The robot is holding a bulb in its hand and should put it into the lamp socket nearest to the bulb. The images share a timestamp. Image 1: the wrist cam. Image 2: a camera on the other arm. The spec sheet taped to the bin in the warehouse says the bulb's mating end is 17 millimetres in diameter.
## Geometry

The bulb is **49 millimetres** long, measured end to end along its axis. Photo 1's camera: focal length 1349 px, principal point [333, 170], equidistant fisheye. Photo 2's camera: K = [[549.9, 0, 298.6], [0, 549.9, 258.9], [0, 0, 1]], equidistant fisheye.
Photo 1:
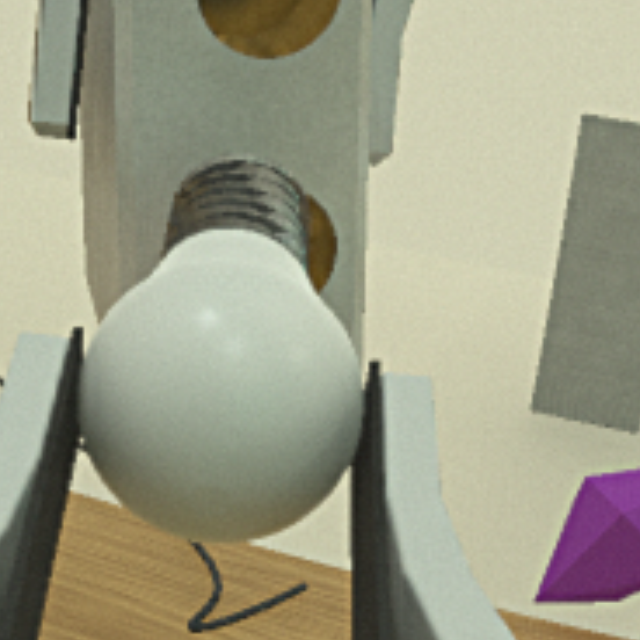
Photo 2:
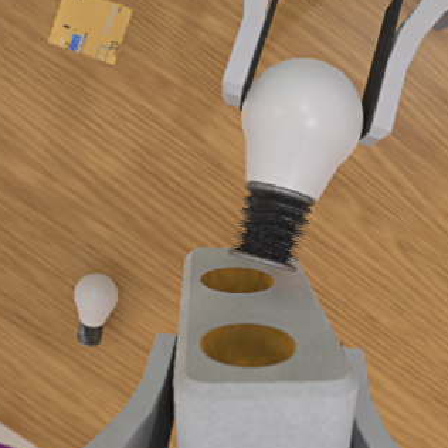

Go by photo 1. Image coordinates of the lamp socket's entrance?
[268, 252]

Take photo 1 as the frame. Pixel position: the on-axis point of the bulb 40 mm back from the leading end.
[217, 434]

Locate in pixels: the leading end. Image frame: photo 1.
[241, 210]

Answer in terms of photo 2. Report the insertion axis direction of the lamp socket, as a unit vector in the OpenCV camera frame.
[-0.07, 0.95, 0.31]

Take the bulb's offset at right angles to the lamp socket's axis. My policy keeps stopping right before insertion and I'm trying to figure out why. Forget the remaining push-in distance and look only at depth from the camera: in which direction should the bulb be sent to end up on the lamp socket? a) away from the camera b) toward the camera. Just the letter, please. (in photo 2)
a

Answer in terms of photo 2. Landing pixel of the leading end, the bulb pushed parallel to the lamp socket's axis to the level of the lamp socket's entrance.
[260, 292]

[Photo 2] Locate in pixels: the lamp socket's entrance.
[237, 279]

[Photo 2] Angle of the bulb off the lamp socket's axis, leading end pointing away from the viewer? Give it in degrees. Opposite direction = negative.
-18

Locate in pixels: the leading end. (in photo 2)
[261, 263]

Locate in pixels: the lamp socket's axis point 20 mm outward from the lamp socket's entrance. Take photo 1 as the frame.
[306, 307]

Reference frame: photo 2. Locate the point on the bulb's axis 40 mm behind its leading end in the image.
[307, 98]

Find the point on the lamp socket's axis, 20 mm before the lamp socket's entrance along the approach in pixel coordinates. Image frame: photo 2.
[240, 199]

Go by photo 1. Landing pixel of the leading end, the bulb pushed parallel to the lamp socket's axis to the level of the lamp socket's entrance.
[230, 194]

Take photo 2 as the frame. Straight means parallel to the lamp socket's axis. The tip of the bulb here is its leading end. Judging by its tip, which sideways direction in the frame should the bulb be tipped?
Right

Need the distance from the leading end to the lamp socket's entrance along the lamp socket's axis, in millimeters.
7 mm

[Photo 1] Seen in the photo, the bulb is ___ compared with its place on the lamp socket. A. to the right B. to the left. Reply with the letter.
B

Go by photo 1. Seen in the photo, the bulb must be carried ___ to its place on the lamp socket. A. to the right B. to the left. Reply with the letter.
A
